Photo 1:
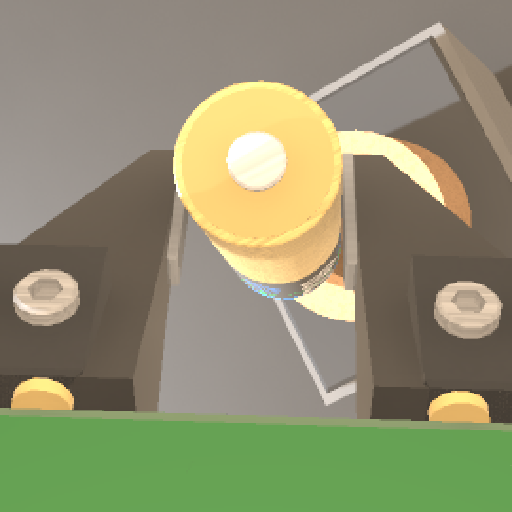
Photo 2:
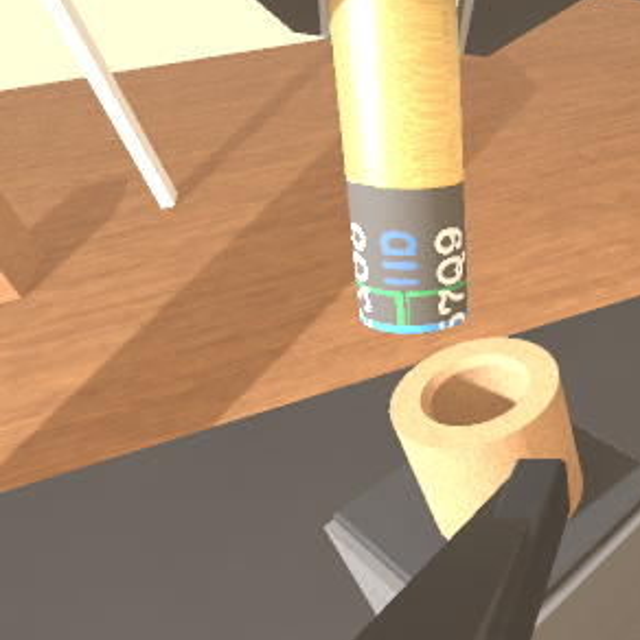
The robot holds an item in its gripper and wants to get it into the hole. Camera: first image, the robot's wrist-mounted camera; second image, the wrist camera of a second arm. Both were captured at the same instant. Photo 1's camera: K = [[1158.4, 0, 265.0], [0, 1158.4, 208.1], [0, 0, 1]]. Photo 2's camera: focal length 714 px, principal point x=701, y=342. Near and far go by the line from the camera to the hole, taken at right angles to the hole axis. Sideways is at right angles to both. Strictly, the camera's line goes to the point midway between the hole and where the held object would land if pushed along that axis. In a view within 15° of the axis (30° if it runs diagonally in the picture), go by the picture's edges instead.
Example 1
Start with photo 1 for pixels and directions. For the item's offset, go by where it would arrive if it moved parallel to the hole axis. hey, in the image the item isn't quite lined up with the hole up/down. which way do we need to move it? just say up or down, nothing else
up
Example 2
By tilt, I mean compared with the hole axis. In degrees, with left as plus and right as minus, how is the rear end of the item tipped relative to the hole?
-13.6°
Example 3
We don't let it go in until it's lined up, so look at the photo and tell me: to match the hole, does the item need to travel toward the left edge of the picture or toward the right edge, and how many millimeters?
Toward the right edge, 6.0 mm
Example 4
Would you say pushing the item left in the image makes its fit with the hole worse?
Yes
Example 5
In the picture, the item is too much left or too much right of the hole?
Too much left
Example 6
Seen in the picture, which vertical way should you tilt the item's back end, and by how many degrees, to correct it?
Down, 9.6°
